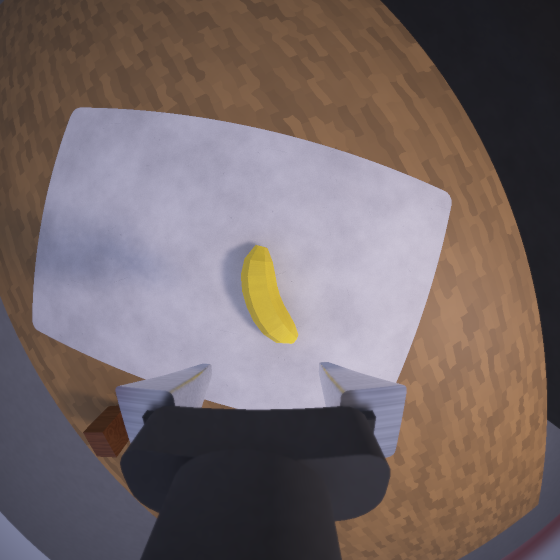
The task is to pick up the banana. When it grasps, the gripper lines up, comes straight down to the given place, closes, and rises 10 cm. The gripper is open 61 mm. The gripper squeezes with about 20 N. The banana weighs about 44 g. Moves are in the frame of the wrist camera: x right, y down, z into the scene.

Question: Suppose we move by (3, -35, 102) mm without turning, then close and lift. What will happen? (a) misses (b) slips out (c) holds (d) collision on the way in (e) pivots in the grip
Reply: c

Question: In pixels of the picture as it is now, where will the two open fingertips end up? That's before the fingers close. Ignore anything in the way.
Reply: (240, 297) and (307, 296)

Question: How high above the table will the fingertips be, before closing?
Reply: 10 mm

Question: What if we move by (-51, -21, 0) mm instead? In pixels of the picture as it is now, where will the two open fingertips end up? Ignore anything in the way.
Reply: (131, 330) and (228, 331)

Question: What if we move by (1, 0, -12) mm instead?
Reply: (208, 375) and (323, 374)

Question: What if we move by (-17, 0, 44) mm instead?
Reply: (202, 350) and (286, 350)

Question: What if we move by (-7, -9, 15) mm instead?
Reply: (204, 348) and (303, 347)

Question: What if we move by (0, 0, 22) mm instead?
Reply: (219, 359) and (314, 357)

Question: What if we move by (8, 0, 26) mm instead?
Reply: (232, 357) and (326, 355)

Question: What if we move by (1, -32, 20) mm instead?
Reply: (219, 311) and (317, 309)

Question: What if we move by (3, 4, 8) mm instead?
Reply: (219, 371) and (321, 370)
